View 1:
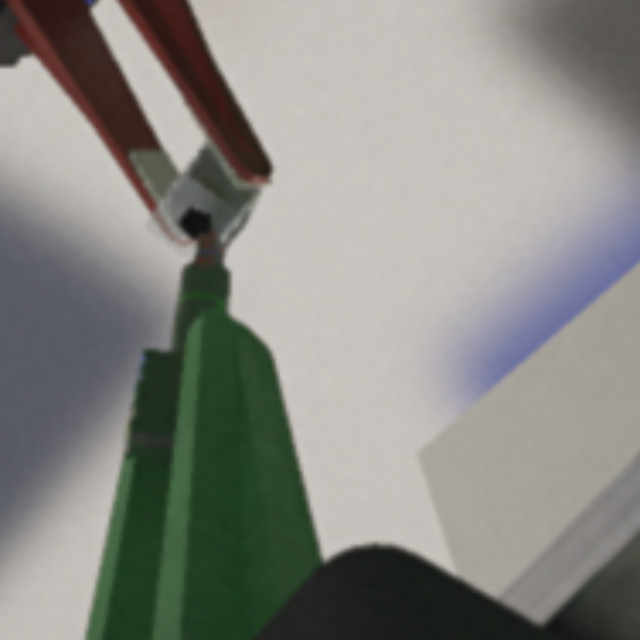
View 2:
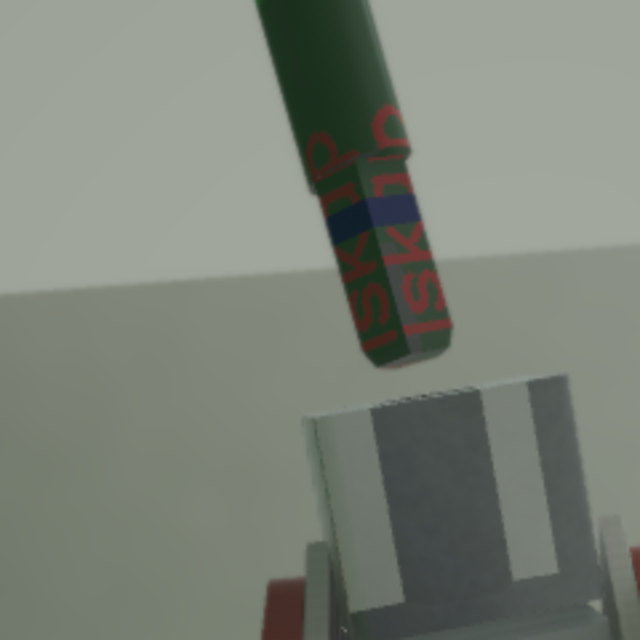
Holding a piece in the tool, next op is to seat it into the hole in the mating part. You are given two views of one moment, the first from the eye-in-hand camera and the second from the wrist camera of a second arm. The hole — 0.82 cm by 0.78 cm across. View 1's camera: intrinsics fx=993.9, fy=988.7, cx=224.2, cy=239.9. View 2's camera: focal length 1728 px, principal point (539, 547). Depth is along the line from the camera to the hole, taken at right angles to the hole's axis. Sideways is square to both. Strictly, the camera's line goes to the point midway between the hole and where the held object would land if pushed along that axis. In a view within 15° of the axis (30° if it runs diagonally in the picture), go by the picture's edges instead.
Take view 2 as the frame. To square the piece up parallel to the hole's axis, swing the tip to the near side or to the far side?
far side
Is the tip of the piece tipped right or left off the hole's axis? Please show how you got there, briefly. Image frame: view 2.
Tip at (413, 359)
20 mm back along its center line: (340, 103)
If it were straight, that would be at (366, 88)
The difference has a component of 28.4 px left
At about 13.54 px/mm, that's 28.4 / 13.54 = 2.1 mm
Its tail end leans asin(2.1 / 20) = 6° that way, so its tip points right
Answer: right
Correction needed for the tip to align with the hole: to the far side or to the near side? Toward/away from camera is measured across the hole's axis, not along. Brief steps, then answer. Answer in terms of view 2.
View 2: tip at (413, 359), hole at (427, 395)
View 1: tip at (210, 242), hole at (196, 224)
Let g be the gap along the axis, d the offset away from view 2's camera, and s the offset to the right in view 2
s ≈ -0.5 mm
In view 2 it looks 2.8 mm out along the axis: 1.0 g + 0.02 d = 2.8
In view 1 it looks 4.7 mm across the axis (right is positive): 0.97 d - 0.24 s = 4.7
Solving: g = 2.7 mm, d = 4.7 mm
Answer: near side
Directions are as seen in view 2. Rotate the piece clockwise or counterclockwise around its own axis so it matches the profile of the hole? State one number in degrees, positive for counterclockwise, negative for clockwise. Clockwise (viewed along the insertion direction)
-27
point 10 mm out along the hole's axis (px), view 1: (185, 243)
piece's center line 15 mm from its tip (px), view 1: (206, 274)
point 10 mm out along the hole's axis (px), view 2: (402, 256)
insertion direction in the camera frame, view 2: [0.17, 0.98, 0.12]
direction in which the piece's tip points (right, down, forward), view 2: [0.28, 0.96, -0.02]
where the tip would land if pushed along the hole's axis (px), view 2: (420, 395)
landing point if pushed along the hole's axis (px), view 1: (212, 237)
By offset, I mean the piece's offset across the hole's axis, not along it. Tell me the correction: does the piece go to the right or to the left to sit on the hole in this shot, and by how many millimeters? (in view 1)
To the left, 4.7 millimeters
